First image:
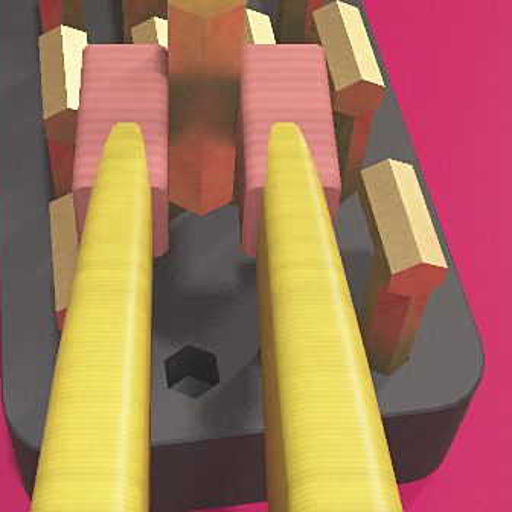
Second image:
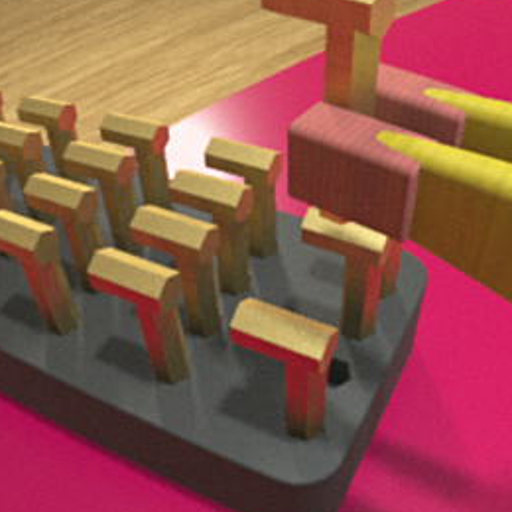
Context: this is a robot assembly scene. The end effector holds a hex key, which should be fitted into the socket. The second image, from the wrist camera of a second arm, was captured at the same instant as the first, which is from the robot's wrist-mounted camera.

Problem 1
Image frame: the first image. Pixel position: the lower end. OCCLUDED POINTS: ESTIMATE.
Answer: (200, 189)
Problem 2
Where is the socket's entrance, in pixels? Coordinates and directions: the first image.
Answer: (191, 371)
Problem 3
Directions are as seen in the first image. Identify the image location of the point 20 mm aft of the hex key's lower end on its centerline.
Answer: (203, 90)
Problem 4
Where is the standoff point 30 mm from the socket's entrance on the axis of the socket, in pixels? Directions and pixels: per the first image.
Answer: (194, 276)
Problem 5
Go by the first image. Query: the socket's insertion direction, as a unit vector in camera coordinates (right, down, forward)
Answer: [0.00, 0.65, 0.76]
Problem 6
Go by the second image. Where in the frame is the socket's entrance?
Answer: (332, 372)
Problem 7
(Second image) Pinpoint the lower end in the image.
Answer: (341, 211)
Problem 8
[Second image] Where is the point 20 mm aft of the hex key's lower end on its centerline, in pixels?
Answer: (347, 121)
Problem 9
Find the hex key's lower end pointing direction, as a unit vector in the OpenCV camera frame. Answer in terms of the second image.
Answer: [-0.03, 0.64, 0.77]
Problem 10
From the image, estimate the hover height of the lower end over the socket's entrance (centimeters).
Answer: 5.05
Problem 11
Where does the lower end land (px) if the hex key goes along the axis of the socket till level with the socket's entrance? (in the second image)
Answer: (329, 368)
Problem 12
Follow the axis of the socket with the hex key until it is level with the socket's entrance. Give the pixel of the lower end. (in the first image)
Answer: (195, 365)
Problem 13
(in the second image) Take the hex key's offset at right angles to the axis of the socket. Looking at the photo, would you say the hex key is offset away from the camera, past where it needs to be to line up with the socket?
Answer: Yes
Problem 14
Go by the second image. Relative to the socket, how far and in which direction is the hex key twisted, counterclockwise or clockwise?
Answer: It's twisted 7° clockwise.
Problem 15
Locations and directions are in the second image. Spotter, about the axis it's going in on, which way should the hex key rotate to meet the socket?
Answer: Counterclockwise
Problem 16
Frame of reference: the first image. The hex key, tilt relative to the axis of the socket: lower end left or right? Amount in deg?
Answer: 0°
